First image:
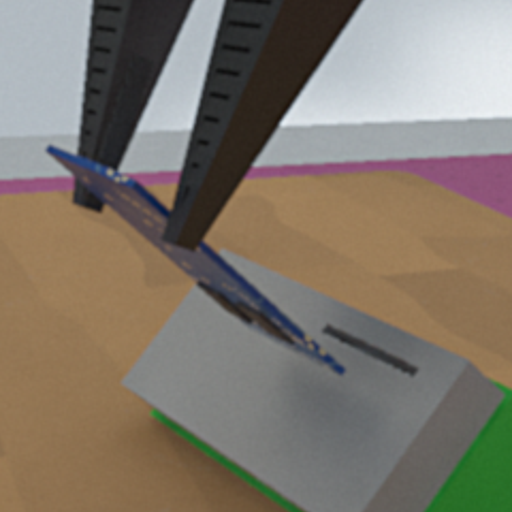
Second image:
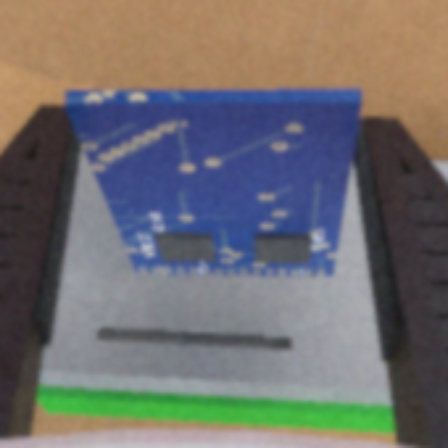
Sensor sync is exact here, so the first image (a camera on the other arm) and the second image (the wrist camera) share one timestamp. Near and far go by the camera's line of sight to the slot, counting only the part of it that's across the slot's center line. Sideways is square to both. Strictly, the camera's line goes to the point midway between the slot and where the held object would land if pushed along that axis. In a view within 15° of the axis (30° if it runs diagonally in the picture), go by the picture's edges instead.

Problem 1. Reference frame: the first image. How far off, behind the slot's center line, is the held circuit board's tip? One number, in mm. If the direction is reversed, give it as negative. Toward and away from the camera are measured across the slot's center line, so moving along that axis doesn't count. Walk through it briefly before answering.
The first image: tip at [296, 348], slot at [367, 349]
The second image: tip at [233, 271], slot at [193, 337]
Let g be the gap along the axis, d the offset away from the first image's camera, and s the offset downward in the first image
s ≈ 9.4 mm
In the first image it looks 10.4 mm out along the axis: 0.78 g + 0.62 d - 0.01 s = 10.4
In the second image it looks 7.2 mm across the axis (right is positive): 0.96 d + 0.28 s = 7.2
Solving: g = 9.7 mm, d = 4.8 mm
Answer: 4.8
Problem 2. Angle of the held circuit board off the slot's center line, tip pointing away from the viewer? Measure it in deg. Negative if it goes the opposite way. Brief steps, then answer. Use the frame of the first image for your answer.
If it were straight, the held circuit board would be seen about 54° from end-on
It's seen about 50° from end-on
Its rear end leans 54 - 50 = 4° toward the viewer, so its tip points away from the viewer
Answer: 4
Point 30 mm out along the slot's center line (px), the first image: [275, 264]
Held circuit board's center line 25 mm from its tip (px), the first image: [219, 280]
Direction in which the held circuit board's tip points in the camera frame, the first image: [0.55, 0.53, 0.64]
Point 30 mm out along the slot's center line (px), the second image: [189, 286]
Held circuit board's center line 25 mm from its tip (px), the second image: [226, 216]
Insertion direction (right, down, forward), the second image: [0.04, 0.51, 0.86]
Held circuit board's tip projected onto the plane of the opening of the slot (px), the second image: [232, 288]
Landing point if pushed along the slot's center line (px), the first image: [325, 374]
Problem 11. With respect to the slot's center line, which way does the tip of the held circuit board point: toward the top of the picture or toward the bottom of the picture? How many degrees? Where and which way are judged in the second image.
0 degrees
